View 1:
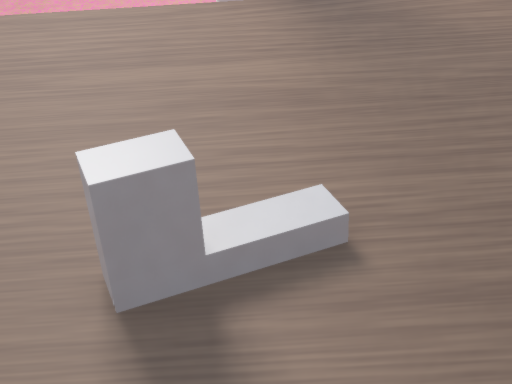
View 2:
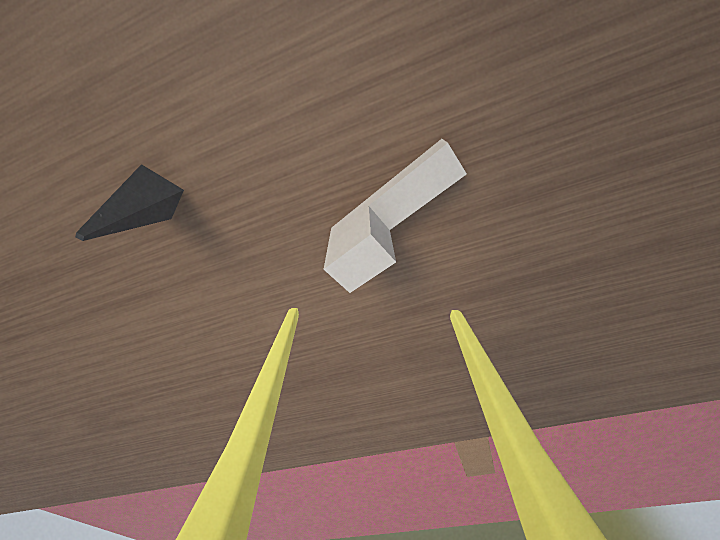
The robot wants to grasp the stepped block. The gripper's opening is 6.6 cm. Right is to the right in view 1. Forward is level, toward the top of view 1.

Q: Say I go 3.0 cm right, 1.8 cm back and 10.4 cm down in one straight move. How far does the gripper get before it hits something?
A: About 6.7 cm
